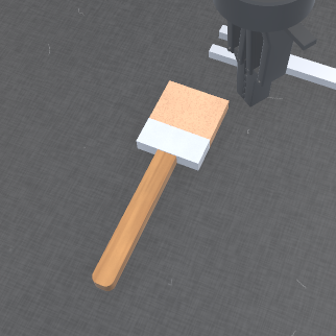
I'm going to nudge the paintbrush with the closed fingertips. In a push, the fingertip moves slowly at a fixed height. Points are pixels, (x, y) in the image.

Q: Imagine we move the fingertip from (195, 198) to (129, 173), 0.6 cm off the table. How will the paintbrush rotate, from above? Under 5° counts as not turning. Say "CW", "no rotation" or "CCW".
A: CW
